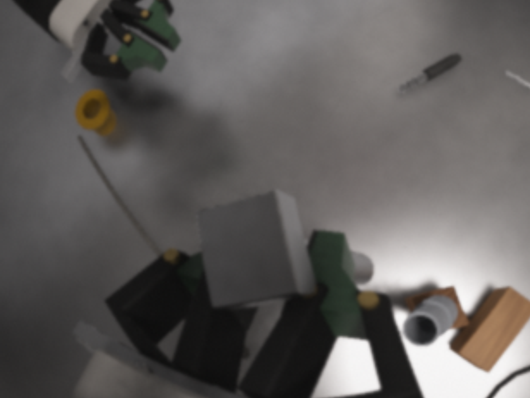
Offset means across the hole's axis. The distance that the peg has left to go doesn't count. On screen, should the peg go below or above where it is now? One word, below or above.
below

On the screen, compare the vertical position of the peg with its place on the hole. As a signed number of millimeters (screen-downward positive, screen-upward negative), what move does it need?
+28.3 mm

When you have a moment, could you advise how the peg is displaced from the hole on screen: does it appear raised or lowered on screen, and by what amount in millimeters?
Raised, 28.3 mm

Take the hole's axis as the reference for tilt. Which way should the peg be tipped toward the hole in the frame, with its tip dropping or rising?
rising

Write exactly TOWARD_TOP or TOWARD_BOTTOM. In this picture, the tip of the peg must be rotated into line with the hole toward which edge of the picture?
TOWARD_TOP

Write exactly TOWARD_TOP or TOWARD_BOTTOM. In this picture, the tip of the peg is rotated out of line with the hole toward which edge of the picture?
TOWARD_BOTTOM

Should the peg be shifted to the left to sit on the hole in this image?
No

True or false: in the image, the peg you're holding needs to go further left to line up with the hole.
False
